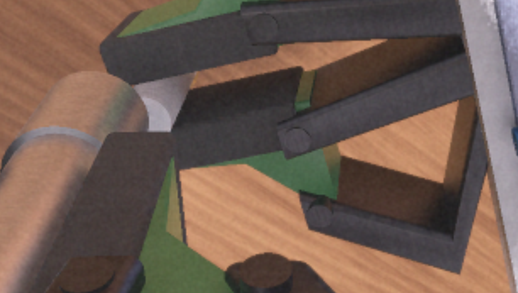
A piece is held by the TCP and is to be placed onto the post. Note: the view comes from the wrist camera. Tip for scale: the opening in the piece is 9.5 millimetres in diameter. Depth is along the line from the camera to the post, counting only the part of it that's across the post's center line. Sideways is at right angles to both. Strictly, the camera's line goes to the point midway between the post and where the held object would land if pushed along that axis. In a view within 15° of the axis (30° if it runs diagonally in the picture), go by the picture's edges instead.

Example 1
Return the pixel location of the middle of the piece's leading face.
(96, 118)

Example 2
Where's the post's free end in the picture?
(142, 124)

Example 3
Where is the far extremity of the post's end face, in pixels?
(132, 141)

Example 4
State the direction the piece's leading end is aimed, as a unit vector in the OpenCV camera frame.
[-0.02, -0.40, 0.92]

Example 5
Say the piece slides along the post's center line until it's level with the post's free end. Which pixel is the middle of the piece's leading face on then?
(116, 89)

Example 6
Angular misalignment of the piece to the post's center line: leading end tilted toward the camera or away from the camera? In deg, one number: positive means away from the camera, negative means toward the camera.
-2

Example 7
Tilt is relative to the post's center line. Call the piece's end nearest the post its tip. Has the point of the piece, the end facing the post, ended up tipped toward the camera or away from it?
Toward the camera

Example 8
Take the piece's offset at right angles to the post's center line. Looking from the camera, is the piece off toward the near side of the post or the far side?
Near side

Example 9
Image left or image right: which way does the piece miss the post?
Image left

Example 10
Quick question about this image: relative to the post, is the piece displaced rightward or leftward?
It's displaced leftward.

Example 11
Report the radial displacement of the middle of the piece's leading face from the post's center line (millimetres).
7.2 mm
